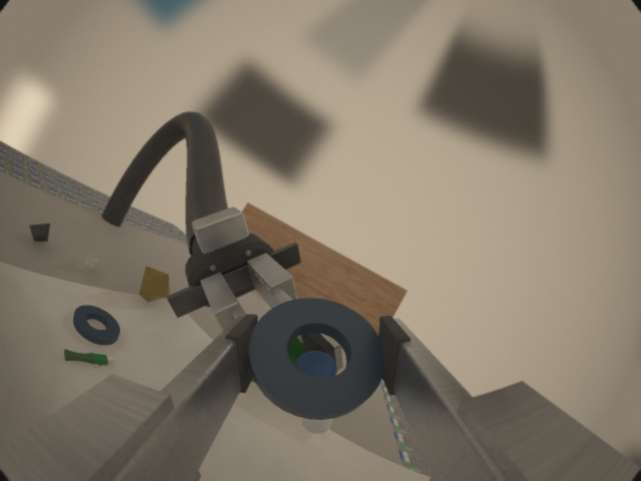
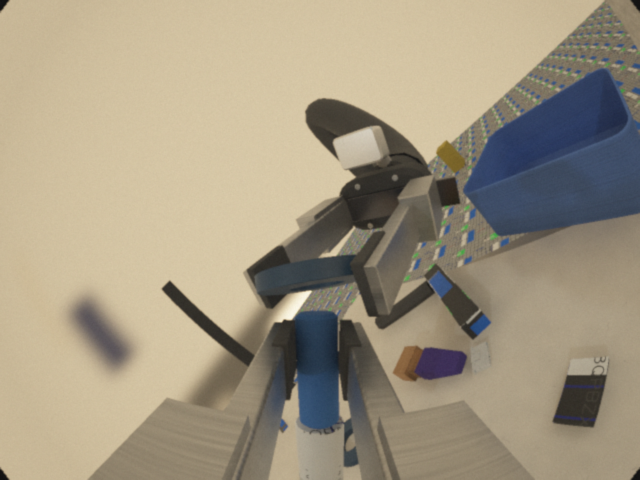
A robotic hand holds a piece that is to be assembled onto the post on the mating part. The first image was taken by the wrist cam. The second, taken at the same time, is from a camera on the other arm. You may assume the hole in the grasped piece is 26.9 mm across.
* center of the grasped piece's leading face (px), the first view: (316, 357)
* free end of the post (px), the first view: (315, 366)
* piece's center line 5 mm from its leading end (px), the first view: (318, 352)
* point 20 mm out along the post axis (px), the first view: (314, 345)
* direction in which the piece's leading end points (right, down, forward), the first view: [-0.18, 0.82, 0.55]
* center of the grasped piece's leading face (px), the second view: (317, 286)
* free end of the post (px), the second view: (316, 312)
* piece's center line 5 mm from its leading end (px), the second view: (315, 276)
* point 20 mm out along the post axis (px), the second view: (315, 270)
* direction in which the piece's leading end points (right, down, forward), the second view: [0.16, 0.95, -0.26]
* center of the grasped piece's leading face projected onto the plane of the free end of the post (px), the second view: (317, 312)
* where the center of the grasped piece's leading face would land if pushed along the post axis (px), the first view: (316, 369)

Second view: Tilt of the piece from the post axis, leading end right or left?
right

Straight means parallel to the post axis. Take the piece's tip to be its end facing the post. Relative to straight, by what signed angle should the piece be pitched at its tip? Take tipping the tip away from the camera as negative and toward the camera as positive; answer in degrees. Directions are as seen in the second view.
-6°

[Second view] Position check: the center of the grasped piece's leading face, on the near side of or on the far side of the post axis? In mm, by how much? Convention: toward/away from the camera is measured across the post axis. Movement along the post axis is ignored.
2 mm to the far side

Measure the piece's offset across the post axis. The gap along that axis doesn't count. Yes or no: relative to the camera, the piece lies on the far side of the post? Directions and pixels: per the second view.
Yes

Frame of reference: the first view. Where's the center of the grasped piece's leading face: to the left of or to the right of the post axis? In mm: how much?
0 mm
